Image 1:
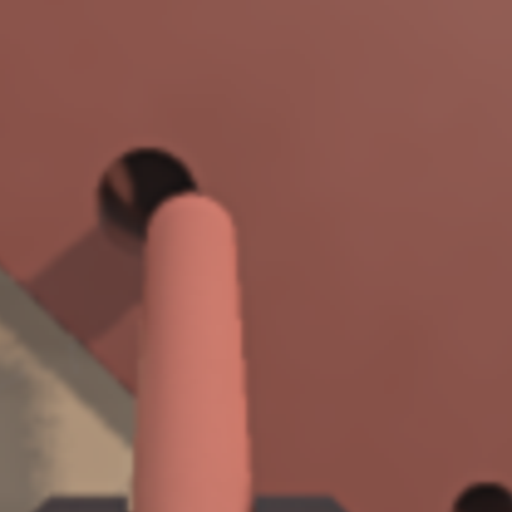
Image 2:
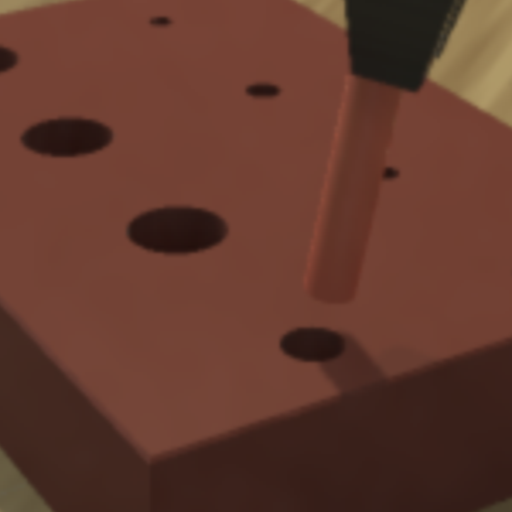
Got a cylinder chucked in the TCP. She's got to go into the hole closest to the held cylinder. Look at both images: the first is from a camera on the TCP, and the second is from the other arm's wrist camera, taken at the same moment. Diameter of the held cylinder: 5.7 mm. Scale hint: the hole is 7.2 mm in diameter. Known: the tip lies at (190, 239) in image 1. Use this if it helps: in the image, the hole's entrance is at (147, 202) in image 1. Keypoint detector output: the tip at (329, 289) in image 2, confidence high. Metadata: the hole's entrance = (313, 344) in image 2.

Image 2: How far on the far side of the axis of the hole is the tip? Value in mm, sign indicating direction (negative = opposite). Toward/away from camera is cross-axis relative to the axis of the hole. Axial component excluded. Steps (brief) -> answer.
Image 2: tip at (329, 289), hole at (313, 344)
Image 1: tip at (190, 239), hole at (147, 202)
Let g be the gap along the axis, d the offset away from image 2's camera, and s the offset to the right in image 2
s ≈ 1.6 mm
In image 2 it looks 5.9 mm out along the axis: 0.85 g + 0.52 d = 5.9
In image 1 it looks 3.1 mm across the axis (right is positive): 0.92 d + 0.4 s = 3.1
Solving: g = 5.3 mm, d = 2.7 mm
Answer: 2.7
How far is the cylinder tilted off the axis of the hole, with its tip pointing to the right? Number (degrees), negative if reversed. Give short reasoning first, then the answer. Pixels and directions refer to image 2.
Tip at (329, 289)
20 mm back along its center line: (365, 125)
If it were straight, that would be at (334, 119)
The difference has a component of 31.7 px to the right
At about 9.83 px/mm, that's 31.7 / 9.83 = 3.2 mm
Its back end leans asin(3.2 / 20) = 9° that way, so its tip points to the left
Answer: -9
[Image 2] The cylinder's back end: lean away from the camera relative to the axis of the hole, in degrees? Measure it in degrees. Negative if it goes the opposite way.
-2
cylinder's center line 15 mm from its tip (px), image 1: (190, 368)
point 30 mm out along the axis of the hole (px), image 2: (319, 86)
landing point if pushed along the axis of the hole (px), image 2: (328, 331)
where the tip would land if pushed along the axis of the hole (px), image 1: (191, 216)
